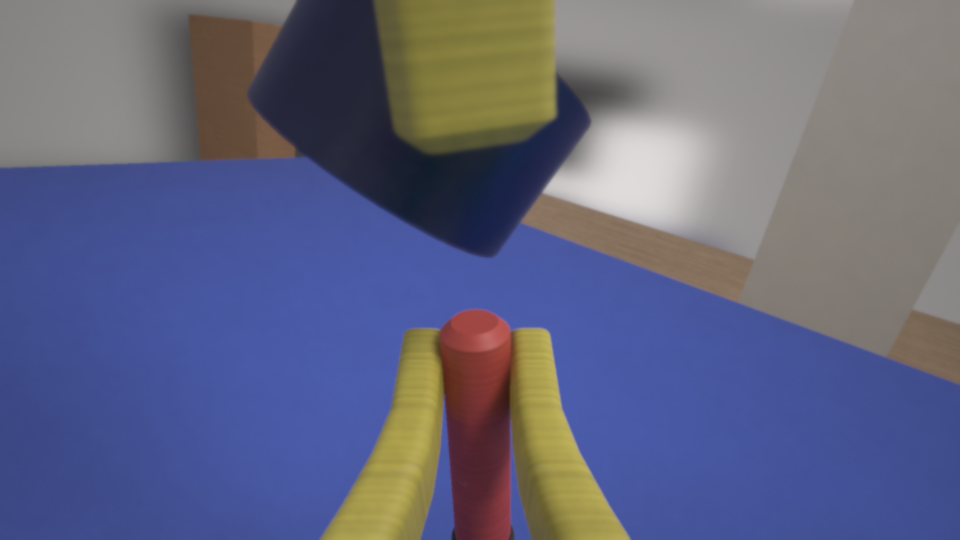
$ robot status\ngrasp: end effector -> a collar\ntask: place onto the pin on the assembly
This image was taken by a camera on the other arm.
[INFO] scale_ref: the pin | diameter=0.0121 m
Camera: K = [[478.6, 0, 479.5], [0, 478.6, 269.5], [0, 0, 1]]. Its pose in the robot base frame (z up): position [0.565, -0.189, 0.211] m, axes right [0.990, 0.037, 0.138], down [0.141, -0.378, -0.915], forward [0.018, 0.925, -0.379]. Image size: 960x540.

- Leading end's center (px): (383, 176)
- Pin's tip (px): (474, 321)
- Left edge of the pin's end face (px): (450, 323)
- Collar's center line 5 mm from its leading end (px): (403, 145)
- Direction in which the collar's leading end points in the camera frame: [-0.58, 0.79, 0.20]
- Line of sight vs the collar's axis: 81°
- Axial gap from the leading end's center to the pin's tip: 26.3 mm
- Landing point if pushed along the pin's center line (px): (402, 335)
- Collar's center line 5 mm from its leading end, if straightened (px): (379, 139)

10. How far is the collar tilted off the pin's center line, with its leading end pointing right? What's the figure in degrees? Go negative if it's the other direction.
-38

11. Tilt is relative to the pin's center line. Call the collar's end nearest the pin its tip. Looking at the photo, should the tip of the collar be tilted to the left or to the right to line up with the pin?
To the right.

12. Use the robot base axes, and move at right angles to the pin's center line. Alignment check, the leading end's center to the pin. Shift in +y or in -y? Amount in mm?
+y, 4.1 mm

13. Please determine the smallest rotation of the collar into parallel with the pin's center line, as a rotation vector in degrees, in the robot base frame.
[12, -36, 0]

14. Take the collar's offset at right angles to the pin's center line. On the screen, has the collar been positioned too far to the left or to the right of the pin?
It has been positioned too far to the left.

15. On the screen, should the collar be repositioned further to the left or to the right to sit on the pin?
It should be repositioned further to the right.

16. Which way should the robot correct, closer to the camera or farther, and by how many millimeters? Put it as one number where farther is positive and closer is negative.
+2.3 mm

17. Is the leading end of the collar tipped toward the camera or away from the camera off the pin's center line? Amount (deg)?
Toward, 7°

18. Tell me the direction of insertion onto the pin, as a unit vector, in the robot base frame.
[0.16, 0.06, -0.98]

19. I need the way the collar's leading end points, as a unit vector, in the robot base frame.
[-0.45, -0.14, -0.88]
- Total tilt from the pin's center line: 38°
